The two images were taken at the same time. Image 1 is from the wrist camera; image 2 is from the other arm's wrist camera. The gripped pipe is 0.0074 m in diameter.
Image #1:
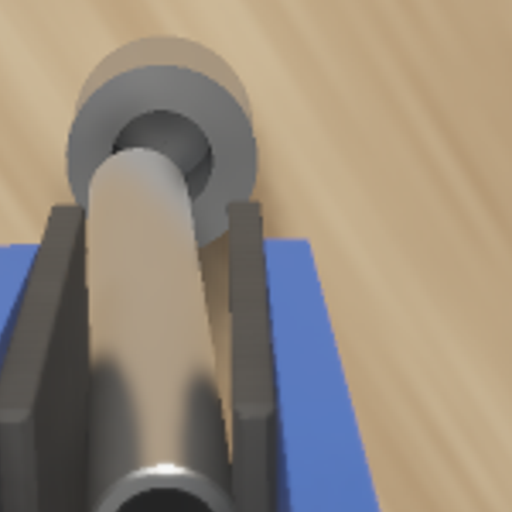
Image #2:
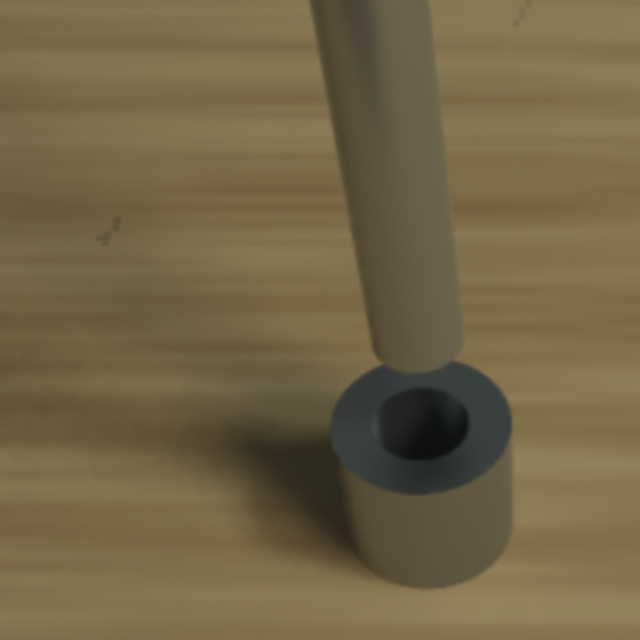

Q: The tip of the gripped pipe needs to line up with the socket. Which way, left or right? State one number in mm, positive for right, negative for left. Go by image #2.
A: -0.3
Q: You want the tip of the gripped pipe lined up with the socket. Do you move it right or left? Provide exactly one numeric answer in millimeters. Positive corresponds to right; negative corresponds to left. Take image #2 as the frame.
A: -0.3
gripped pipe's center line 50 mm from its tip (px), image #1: [157, 452]
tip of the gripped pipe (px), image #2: [418, 337]
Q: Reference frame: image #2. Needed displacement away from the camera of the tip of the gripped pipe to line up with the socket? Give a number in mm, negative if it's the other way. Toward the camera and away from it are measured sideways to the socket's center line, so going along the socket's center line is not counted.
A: -1.9
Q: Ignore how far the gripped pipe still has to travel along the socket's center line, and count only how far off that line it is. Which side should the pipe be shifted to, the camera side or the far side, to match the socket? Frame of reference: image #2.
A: The camera side, 1.9 mm.
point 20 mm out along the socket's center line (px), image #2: [404, 232]
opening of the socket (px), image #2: [421, 423]
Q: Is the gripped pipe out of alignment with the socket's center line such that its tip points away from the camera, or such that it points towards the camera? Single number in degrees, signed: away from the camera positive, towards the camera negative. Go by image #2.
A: +1
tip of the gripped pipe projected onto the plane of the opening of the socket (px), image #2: [423, 406]
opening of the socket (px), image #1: [161, 161]
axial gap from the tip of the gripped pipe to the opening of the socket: 7.8 mm
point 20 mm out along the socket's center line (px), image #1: [158, 228]
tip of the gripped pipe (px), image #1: [138, 197]
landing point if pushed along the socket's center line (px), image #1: [140, 173]
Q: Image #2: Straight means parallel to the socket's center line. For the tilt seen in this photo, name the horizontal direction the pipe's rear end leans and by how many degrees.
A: Left, 2°
